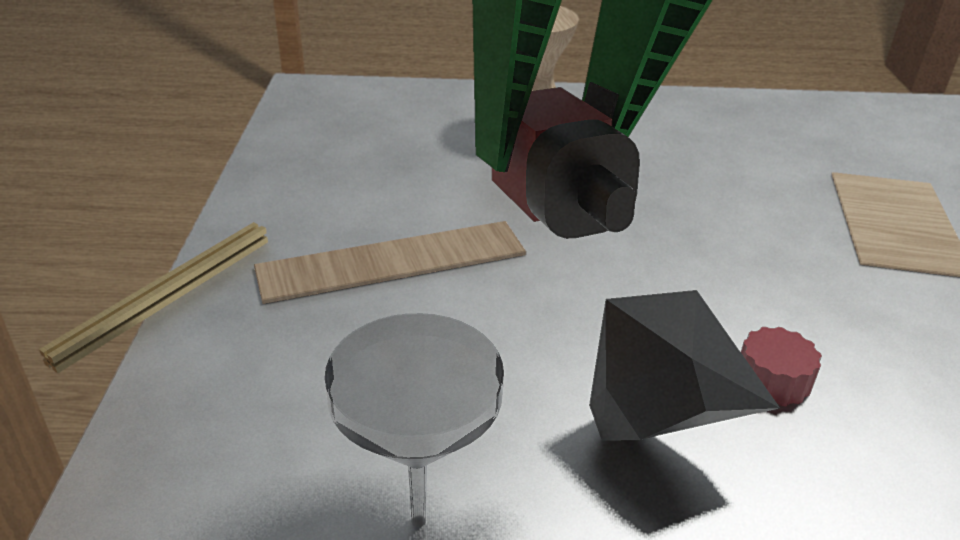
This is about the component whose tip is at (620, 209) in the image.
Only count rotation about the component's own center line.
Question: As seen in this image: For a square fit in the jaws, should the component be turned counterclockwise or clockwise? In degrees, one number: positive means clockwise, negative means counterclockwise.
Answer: 17
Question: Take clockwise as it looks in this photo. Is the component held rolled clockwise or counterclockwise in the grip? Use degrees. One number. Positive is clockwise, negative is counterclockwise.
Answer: -17
